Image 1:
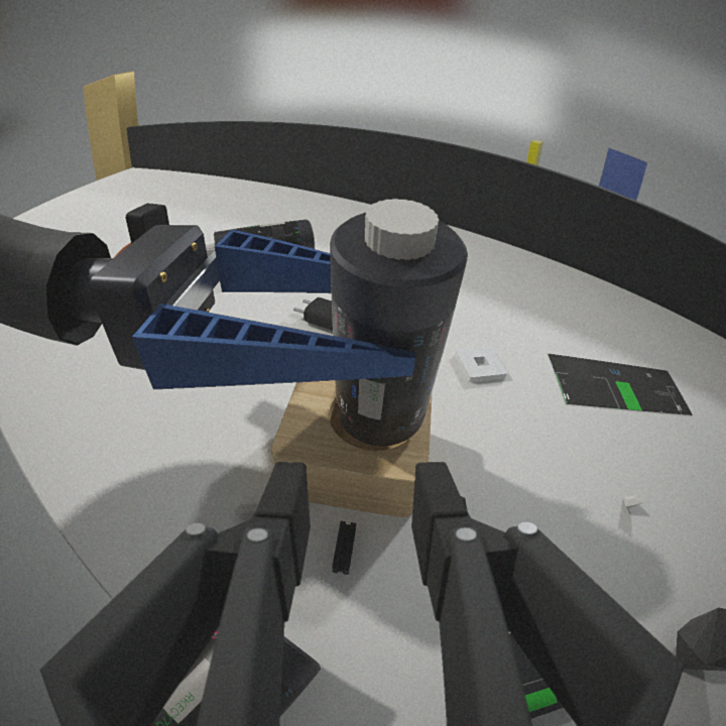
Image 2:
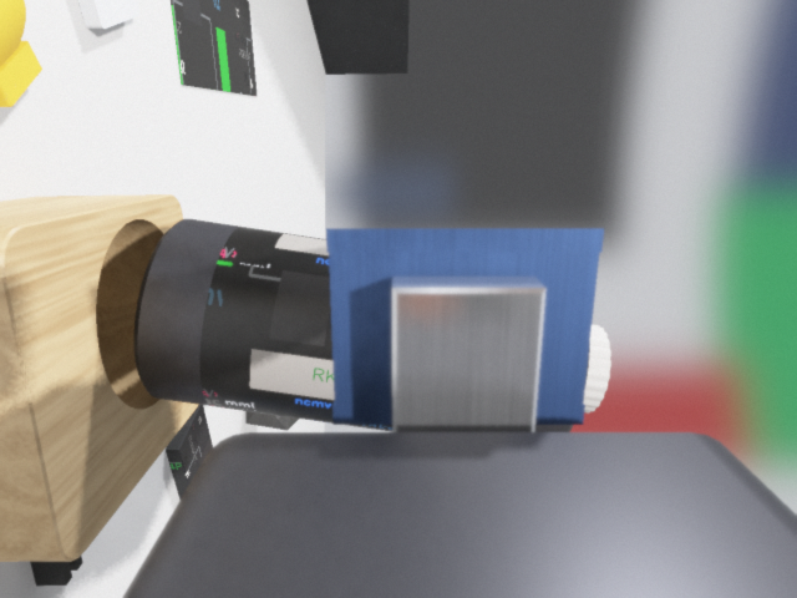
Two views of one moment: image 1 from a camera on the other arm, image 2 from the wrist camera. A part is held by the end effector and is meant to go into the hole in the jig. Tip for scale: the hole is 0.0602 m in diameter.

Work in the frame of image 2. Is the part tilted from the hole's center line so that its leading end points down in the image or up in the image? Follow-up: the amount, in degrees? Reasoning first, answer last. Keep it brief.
Leading end at (172, 307)
50 mm back along its center line: (324, 329)
If it were straight, that would be at (325, 305)
The difference has a component of 24.4 px down in the image
At about 3.04 px/mm, that's 24.4 / 3.04 = 8.0 mm
Its tail end leans asin(8.0 / 50) = 9° that way, so its leading end points up in the image
So: up, 9°
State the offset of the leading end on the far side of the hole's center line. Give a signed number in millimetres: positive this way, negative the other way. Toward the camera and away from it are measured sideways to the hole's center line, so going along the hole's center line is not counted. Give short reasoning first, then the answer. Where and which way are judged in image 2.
Image 2: leading end at (172, 307), hole at (147, 313)
Image 1: leading end at (380, 408), hole at (373, 414)
Let g be the gap along the axis, d the offset away from image 2's camera, and s the offset downward in image 2
s ≈ -2.0 mm
In image 2 it looks 7.5 mm out along the axis: 0.91 g + 0.42 d = 7.5
In image 1 it looks 4.3 mm across the axis (right is positive): 0.95 d - 0.32 s = 4.3
Solving: g = 6.5 mm, d = 3.9 mm
So: 3.9
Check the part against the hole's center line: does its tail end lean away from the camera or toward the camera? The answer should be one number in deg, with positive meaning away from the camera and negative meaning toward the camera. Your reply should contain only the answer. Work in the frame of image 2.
3
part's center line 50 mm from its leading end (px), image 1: (386, 359)
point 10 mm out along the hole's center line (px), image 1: (374, 404)
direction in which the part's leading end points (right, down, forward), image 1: [-0.03, 0.63, 0.77]
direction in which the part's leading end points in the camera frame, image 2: [-0.99, -0.15, -0.04]
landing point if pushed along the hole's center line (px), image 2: (153, 307)
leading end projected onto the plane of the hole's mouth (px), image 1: (380, 414)
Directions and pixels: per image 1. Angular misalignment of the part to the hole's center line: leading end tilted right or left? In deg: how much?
0°
